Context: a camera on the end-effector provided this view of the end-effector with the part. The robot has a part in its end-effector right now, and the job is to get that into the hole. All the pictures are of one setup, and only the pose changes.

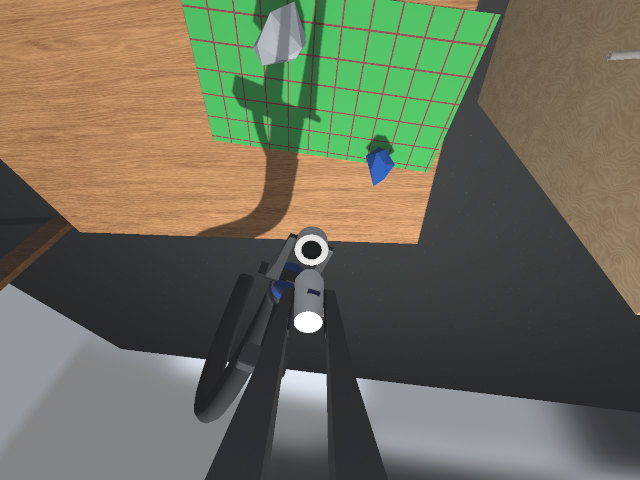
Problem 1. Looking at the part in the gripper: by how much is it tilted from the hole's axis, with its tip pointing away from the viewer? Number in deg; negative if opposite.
-7
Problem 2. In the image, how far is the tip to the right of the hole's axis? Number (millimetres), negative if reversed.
0
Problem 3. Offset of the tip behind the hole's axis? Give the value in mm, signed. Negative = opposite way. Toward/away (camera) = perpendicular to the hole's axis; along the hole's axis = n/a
3

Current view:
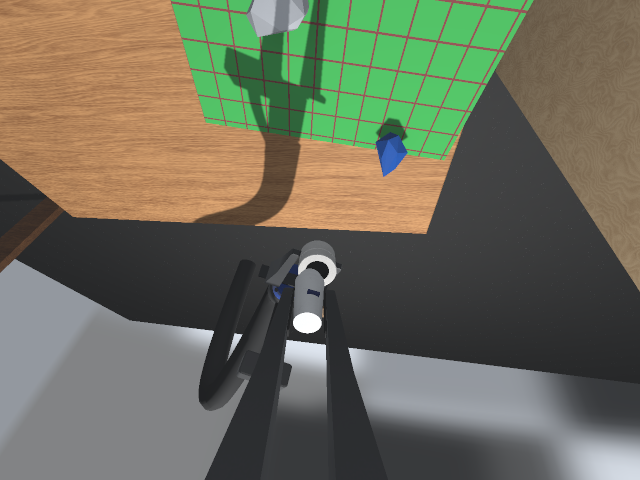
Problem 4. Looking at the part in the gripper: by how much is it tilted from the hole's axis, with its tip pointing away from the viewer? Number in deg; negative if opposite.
-3
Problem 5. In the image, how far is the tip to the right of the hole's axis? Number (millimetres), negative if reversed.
-5
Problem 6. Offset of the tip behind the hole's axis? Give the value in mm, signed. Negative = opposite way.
-2

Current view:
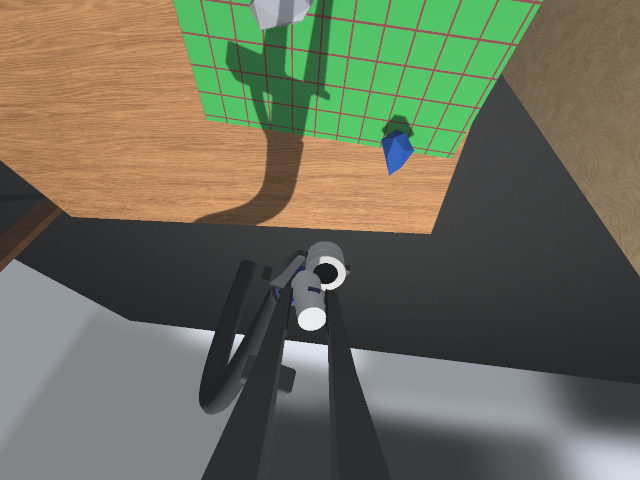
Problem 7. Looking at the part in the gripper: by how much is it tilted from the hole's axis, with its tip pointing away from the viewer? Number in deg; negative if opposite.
3
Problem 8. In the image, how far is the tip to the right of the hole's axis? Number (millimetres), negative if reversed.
-14
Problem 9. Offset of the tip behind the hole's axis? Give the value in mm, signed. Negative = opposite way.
4

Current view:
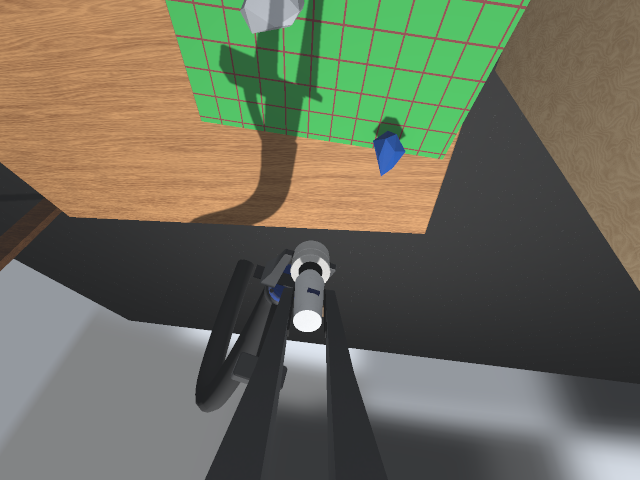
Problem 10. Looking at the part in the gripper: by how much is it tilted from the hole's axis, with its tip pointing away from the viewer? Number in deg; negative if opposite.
0
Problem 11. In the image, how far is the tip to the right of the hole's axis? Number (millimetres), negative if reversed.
0
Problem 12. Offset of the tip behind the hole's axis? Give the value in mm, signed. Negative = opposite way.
0

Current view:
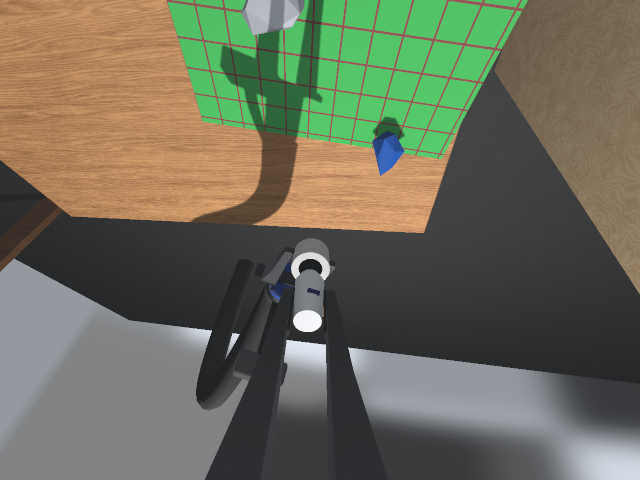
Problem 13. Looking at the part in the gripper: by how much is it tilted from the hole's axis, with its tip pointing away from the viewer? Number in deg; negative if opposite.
0
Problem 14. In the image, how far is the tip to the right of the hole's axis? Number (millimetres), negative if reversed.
0
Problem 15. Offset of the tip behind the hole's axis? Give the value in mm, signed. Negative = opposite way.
0

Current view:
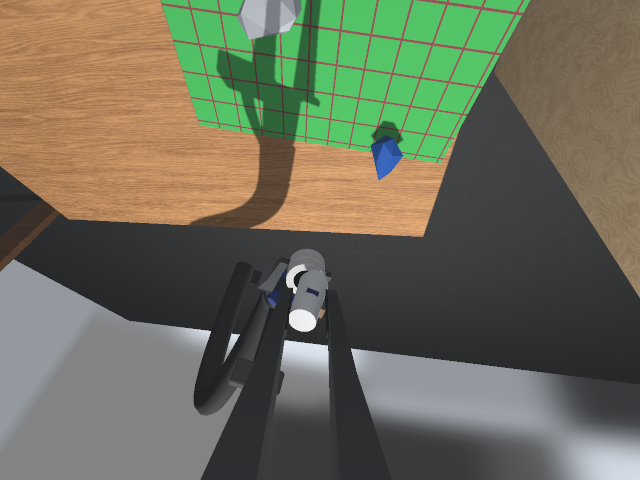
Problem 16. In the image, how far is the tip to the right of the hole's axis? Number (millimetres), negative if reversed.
7
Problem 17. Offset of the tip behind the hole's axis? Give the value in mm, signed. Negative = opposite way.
-6
